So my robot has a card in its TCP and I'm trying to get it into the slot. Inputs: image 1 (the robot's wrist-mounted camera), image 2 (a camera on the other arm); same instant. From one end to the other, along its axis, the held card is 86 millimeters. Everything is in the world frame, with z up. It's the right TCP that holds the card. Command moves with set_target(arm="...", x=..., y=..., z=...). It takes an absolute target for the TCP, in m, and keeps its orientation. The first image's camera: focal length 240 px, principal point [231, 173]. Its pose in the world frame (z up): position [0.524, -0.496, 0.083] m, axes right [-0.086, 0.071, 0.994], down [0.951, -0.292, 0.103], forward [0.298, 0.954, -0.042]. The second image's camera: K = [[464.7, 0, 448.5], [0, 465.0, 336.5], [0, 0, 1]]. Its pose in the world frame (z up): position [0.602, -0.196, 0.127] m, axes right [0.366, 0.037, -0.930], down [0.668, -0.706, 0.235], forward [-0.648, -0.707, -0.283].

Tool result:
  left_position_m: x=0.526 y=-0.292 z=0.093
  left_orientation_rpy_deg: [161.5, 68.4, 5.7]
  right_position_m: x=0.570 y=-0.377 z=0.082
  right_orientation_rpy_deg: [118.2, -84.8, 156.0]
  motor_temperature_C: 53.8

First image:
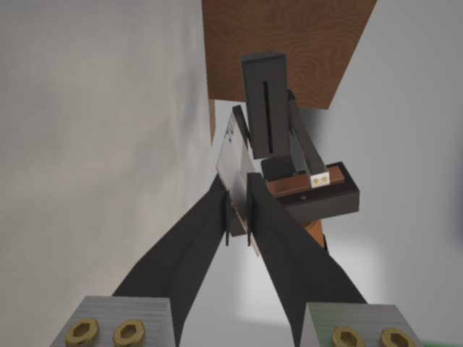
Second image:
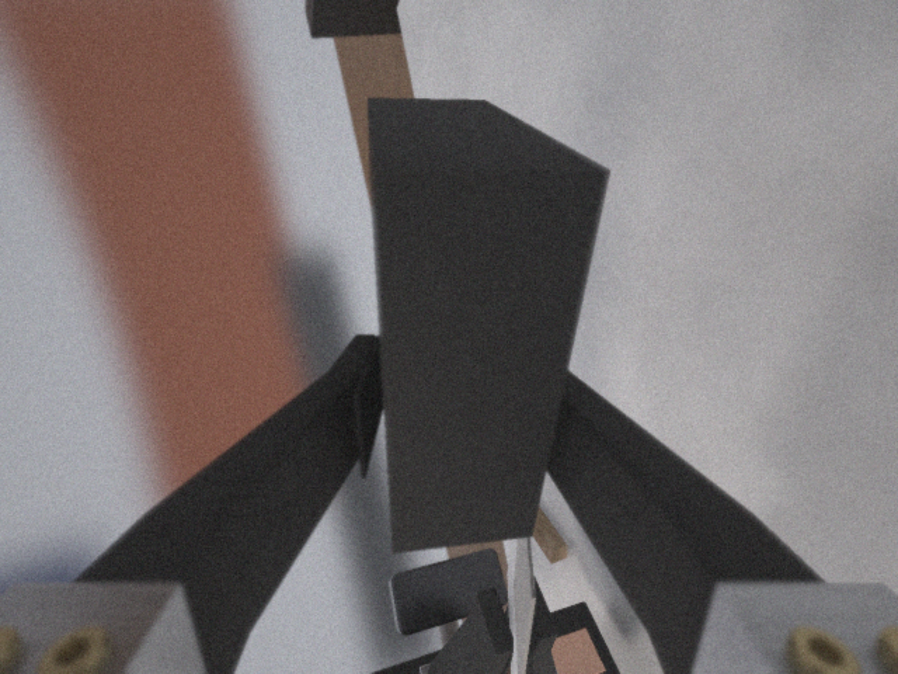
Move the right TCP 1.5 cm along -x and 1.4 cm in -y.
set_target(arm="right", x=0.555, y=-0.391, z=0.082)
